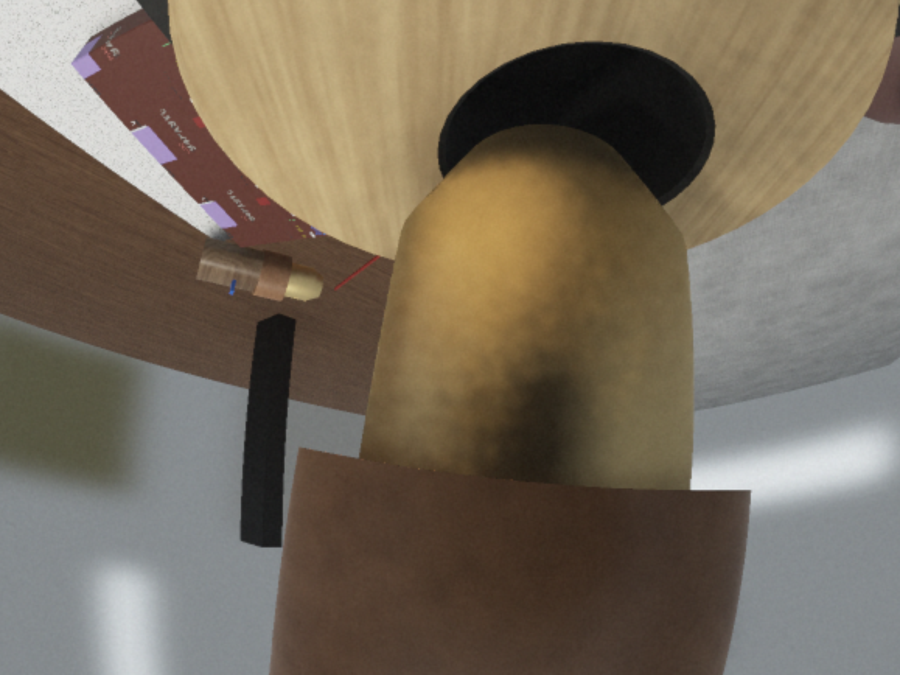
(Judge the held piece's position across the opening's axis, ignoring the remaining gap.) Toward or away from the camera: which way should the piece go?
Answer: Toward the camera
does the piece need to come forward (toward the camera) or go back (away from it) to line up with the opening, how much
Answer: forward, 0.8 mm
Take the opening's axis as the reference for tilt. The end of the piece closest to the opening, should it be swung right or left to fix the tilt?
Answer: It should be swung left.
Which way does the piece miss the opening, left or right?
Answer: left
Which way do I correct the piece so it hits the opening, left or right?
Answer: right
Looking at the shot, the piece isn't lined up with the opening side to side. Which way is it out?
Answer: Left
